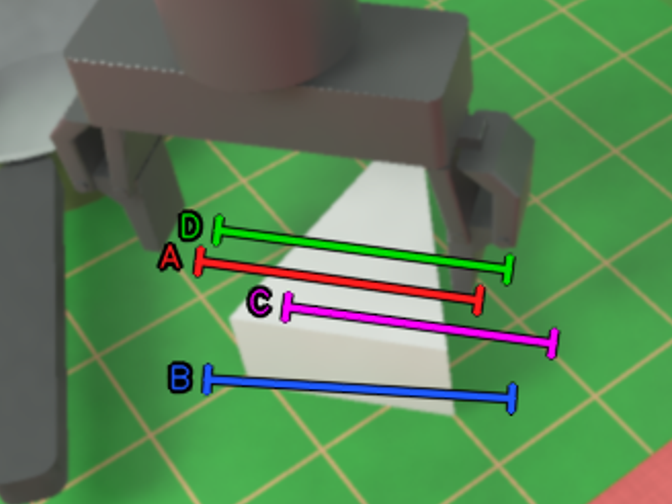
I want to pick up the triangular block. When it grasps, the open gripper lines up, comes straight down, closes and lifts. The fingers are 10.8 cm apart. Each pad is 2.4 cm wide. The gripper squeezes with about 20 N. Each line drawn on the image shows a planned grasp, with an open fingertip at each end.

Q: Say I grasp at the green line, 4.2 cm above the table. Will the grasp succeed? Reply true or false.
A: false
